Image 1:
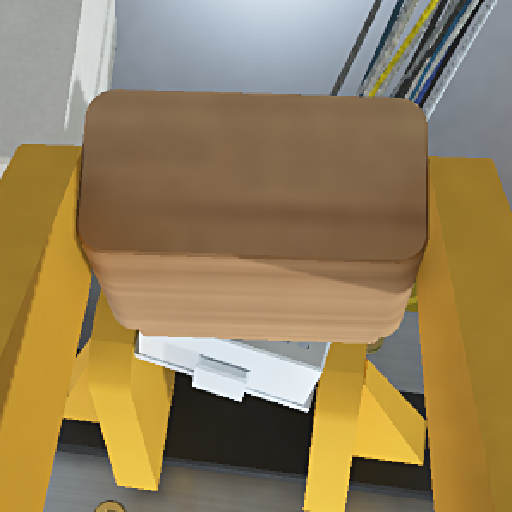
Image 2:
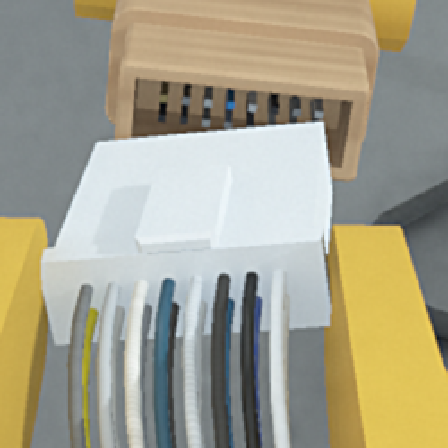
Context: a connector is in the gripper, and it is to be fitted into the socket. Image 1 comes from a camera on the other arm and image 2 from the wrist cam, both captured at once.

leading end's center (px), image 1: (239, 311)
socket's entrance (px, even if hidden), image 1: (259, 290)
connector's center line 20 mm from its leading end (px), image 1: (229, 353)
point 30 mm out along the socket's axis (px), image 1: (263, 356)
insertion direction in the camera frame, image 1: [-0.02, -0.39, -0.92]
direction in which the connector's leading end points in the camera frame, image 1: [0.07, -0.38, -0.92]
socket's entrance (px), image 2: (240, 124)
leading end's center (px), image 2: (214, 165)
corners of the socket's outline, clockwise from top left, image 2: (135, 77), (352, 101), (341, 168), (129, 146)
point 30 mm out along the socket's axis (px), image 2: (238, 303)
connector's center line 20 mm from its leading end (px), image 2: (186, 288)
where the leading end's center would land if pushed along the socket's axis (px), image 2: (216, 121)
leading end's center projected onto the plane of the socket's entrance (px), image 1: (237, 289)

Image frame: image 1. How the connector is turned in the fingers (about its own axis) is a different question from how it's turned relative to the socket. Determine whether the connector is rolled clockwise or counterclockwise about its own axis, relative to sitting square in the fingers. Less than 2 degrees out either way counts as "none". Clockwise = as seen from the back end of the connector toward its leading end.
counterclockwise

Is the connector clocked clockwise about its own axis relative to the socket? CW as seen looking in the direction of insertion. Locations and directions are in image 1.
no

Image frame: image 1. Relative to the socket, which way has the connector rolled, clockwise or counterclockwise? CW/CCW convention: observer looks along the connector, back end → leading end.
counterclockwise

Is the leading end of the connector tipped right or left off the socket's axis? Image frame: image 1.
right

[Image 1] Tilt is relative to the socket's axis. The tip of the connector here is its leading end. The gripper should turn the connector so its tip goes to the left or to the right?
So the tip goes to the left.

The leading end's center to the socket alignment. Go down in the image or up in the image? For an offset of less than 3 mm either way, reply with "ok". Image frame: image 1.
ok

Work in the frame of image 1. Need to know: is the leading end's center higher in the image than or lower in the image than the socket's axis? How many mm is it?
0.0 mm

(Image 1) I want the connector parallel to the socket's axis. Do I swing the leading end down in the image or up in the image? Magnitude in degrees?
0 degrees
